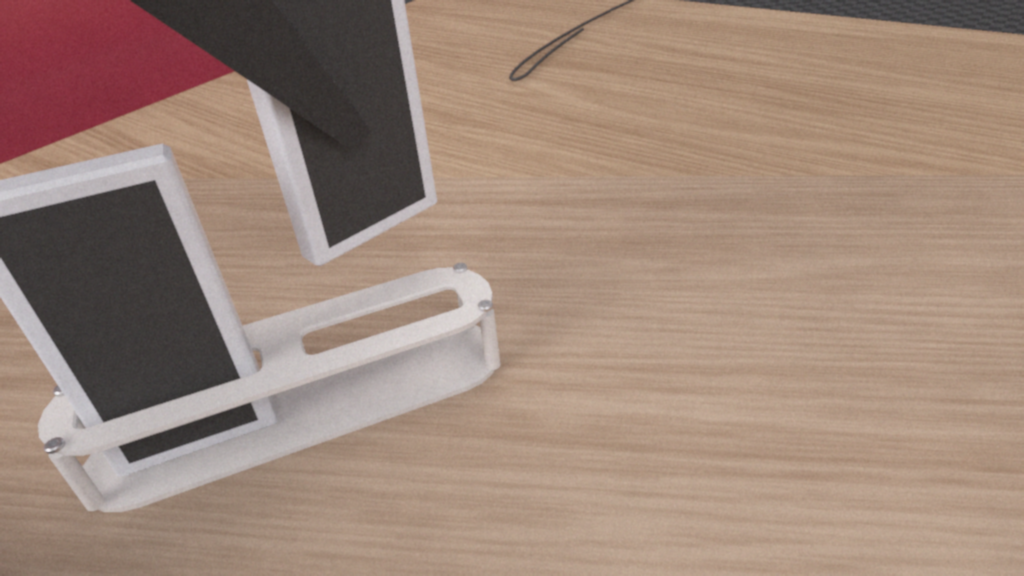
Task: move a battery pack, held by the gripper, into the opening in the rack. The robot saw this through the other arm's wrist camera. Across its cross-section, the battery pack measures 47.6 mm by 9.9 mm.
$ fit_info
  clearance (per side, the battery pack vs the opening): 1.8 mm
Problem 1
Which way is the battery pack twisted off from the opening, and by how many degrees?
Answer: Counterclockwise, 23°
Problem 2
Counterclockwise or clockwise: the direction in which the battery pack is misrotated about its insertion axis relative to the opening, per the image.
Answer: counterclockwise
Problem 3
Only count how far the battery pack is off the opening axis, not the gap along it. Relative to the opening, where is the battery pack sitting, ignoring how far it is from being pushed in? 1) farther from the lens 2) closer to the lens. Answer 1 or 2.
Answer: 1
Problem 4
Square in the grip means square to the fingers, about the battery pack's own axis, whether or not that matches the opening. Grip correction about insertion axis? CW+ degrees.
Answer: +23°
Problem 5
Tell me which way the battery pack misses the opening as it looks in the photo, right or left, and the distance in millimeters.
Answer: Right, 3.3 millimeters
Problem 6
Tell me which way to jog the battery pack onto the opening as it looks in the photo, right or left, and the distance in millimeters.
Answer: Left, 3.3 millimeters
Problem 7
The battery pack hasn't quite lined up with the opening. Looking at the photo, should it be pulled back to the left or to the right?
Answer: It should be pulled back to the left.
